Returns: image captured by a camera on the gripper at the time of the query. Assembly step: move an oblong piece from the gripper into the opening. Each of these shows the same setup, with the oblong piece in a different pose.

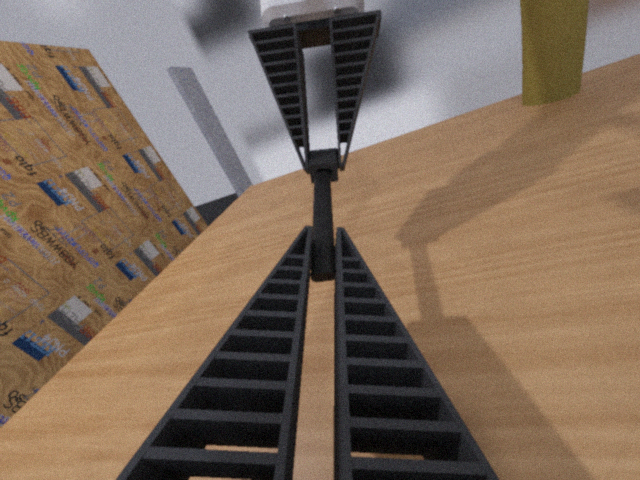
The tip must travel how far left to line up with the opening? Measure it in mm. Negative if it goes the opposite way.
-1

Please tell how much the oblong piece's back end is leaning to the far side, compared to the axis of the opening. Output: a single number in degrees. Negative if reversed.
1

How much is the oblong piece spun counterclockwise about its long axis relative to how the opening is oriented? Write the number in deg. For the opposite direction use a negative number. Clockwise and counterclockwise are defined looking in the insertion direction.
5

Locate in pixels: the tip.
(322, 175)

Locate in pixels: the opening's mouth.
(323, 173)

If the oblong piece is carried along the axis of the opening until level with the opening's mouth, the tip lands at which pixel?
(322, 175)

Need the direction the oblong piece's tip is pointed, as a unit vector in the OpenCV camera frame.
[-0.01, -0.68, 0.73]

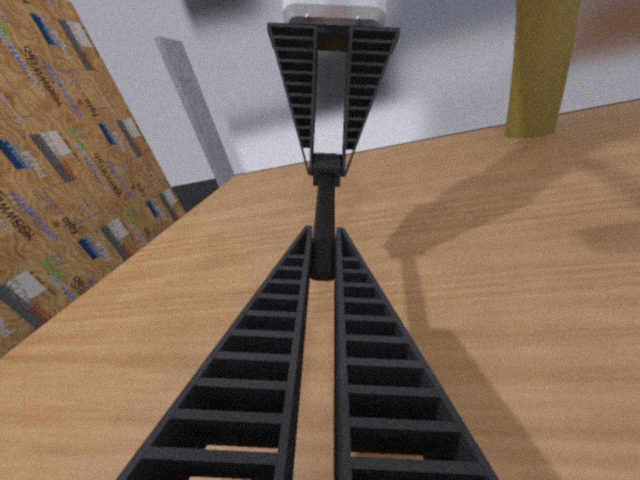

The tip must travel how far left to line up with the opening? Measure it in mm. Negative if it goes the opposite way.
0

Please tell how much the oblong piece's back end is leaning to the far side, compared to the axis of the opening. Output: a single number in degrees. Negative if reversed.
0

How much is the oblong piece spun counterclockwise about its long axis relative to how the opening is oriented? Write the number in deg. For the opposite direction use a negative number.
0

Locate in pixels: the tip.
(326, 177)

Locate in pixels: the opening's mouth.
(326, 177)

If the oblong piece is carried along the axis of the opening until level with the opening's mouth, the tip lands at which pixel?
(326, 177)

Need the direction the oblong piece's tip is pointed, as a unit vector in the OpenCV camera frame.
[0.03, -0.66, 0.75]

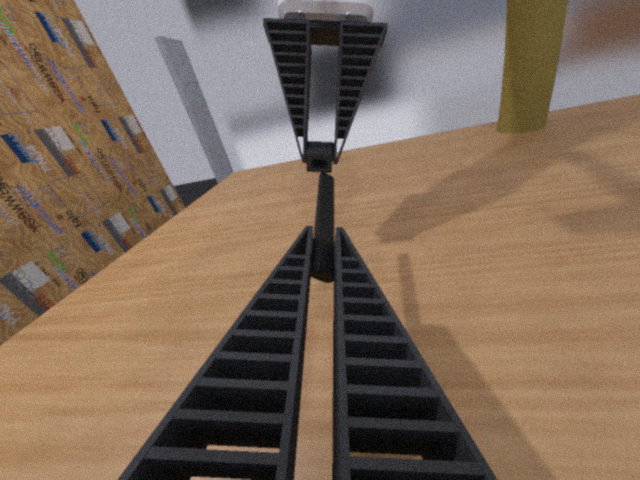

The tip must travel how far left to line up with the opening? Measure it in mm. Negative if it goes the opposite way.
6

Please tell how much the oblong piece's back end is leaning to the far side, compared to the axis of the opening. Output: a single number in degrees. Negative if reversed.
0

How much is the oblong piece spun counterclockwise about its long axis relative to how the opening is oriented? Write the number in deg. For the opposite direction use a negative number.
-29

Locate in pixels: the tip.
(326, 177)

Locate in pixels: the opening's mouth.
(319, 163)

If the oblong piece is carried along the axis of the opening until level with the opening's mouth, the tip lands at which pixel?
(327, 166)

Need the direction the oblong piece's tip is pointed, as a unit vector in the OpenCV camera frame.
[0.03, -0.66, 0.75]

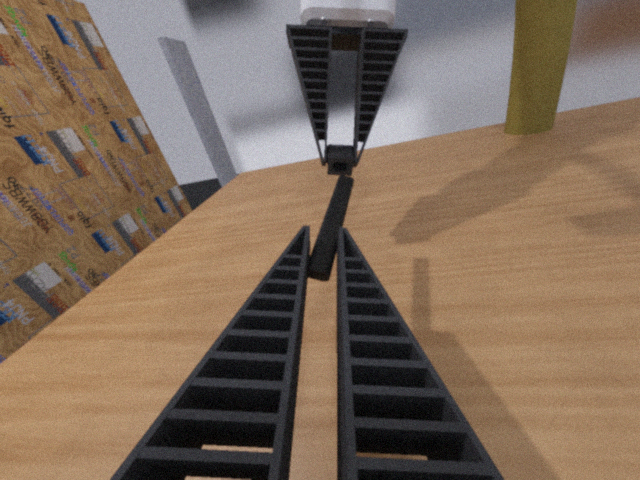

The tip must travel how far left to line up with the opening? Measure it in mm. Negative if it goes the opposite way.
4

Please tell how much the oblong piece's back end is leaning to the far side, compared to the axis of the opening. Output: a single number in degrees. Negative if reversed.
-2

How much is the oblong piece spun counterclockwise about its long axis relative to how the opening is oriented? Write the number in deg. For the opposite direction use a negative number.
-6

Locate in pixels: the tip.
(346, 180)

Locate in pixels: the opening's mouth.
(340, 166)

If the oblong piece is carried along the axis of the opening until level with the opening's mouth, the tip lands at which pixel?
(345, 166)

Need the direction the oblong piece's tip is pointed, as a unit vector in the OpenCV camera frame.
[0.21, -0.64, 0.74]
